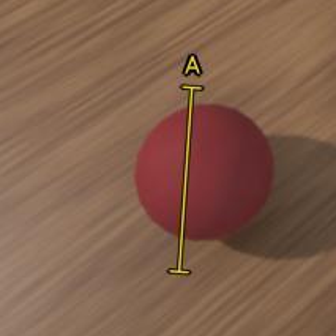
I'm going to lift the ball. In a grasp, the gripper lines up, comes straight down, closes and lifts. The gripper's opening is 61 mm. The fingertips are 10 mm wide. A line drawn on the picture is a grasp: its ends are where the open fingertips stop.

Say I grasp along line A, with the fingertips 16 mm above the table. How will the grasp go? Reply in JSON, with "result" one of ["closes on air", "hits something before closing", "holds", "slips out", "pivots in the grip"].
{"result": "holds"}
